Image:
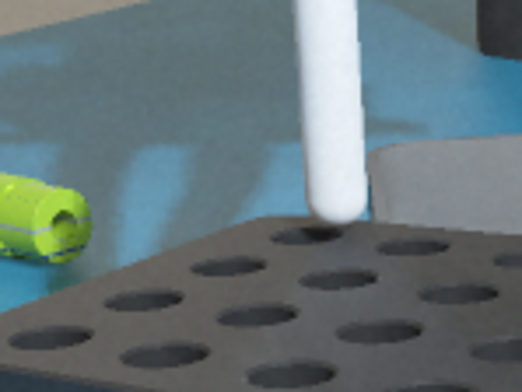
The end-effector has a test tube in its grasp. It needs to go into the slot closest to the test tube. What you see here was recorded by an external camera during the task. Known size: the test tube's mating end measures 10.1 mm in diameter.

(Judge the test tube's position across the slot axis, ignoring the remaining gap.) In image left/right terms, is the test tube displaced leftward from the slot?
No

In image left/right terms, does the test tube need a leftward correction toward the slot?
Yes
